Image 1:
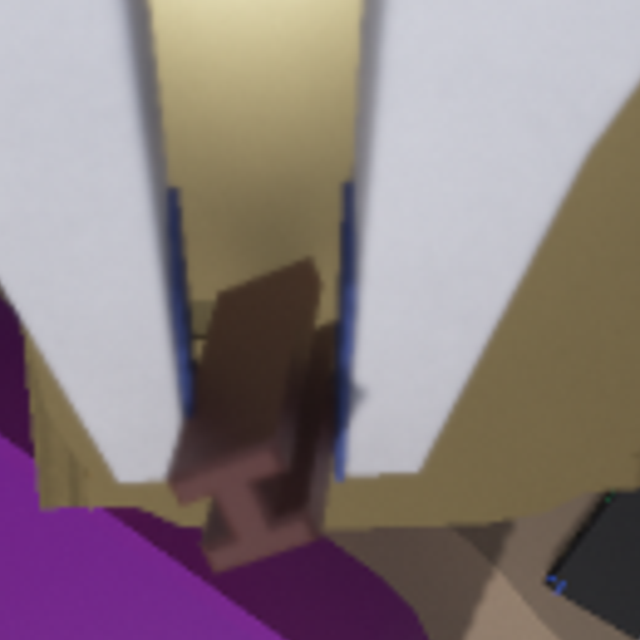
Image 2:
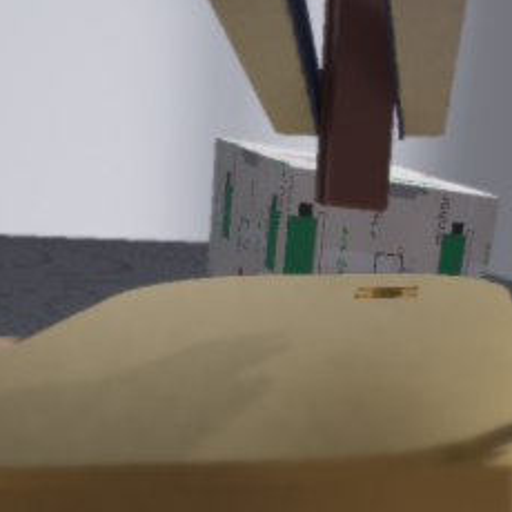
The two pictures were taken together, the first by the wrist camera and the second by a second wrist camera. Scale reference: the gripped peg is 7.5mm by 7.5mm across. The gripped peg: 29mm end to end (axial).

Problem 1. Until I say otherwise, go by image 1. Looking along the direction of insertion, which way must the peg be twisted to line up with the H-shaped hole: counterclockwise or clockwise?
clockwise

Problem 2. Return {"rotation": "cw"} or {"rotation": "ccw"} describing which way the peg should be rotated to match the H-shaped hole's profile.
{"rotation": "cw"}

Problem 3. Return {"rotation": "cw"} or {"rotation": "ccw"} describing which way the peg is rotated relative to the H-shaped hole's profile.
{"rotation": "ccw"}

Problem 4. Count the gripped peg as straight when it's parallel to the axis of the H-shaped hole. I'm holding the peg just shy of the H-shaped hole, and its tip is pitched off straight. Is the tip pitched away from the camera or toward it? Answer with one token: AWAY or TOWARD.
TOWARD

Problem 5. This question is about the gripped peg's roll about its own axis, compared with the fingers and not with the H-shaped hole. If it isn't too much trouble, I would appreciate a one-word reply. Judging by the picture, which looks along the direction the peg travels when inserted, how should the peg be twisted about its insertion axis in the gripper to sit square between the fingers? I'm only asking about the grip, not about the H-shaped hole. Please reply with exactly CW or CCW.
CW

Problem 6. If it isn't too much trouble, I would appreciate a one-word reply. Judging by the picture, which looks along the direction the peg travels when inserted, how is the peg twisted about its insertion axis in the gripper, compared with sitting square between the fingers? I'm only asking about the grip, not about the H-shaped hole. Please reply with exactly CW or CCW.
CCW

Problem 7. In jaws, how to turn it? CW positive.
+22°

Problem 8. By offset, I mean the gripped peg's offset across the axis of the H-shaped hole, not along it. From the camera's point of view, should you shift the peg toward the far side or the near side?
The far side

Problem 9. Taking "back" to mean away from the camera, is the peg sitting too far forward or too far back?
too far forward

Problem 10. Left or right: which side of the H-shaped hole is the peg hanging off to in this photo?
right

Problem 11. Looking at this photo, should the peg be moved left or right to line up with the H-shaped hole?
It should be moved left.

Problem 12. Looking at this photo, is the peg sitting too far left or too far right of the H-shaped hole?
It's sitting too far right.

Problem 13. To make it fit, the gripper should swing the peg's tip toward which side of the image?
Left
